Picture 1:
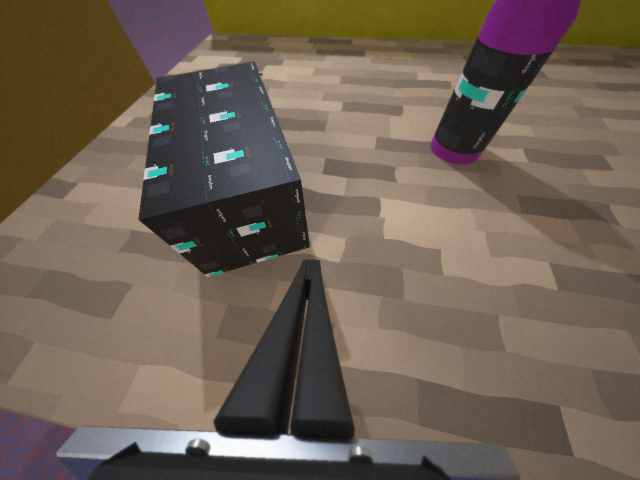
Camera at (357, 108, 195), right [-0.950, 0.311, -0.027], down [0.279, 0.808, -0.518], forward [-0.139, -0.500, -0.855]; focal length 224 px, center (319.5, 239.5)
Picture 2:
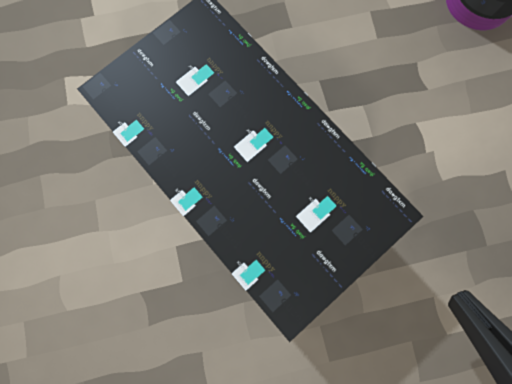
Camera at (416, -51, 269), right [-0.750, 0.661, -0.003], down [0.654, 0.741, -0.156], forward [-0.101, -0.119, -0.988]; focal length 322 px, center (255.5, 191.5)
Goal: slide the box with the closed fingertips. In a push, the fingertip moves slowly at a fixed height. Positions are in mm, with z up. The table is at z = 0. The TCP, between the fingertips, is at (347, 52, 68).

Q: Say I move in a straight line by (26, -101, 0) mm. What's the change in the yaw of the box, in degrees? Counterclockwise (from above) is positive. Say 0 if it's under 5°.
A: 0

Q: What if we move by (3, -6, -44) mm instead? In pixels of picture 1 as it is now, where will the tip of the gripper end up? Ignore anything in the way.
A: (309, 285)

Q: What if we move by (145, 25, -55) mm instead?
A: (124, 396)

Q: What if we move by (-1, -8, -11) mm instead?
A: (310, 264)

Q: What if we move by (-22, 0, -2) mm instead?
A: (344, 259)

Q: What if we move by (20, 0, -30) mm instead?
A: (288, 293)

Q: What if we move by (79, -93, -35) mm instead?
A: (201, 220)

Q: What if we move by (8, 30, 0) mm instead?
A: (313, 320)
